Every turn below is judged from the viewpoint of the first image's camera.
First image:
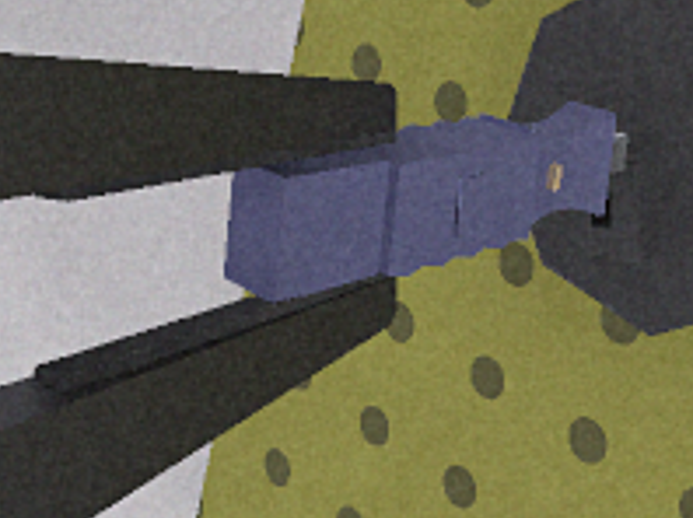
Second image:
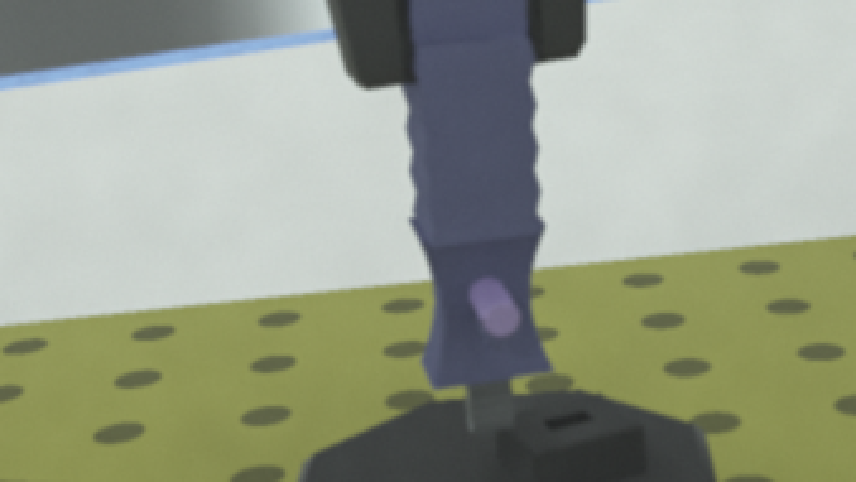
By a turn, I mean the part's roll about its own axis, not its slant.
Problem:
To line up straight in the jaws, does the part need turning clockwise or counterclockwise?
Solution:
counterclockwise
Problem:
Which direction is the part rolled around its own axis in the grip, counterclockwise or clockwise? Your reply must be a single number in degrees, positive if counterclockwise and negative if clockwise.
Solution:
-9
